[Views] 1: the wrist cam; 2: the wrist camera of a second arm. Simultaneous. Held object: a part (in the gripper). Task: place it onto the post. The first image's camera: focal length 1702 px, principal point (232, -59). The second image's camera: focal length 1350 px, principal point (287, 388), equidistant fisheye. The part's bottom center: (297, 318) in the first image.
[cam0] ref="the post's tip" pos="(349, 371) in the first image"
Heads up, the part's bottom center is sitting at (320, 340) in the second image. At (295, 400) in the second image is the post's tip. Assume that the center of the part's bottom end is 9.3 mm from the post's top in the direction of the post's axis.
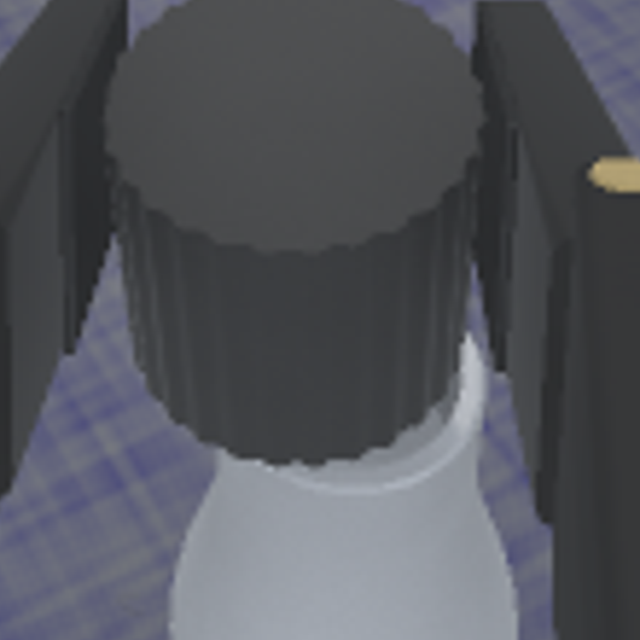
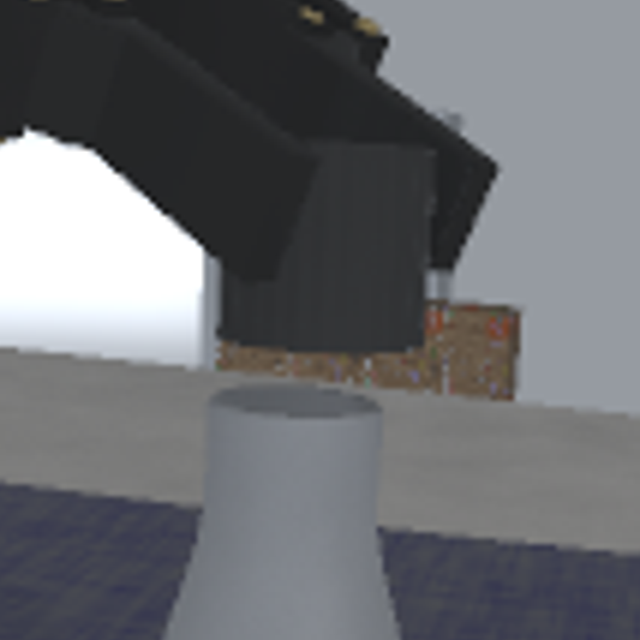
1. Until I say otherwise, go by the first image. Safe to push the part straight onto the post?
Not yet. Shift the part 5.4 mm to the right and 0.5 mm away from the viewer. Then guide it straight on.
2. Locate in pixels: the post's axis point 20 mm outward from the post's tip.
(353, 246)
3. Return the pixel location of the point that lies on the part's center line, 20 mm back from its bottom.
(294, 187)
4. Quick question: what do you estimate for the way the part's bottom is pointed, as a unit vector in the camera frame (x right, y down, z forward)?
[0.04, 0.75, 0.66]
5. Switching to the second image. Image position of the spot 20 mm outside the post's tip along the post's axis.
(302, 275)
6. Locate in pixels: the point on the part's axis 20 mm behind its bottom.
(326, 216)
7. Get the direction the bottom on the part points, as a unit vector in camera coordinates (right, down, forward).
[-0.04, 0.99, 0.15]
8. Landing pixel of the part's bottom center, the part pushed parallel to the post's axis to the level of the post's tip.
(317, 397)
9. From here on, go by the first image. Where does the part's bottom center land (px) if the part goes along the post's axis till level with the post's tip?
(297, 374)
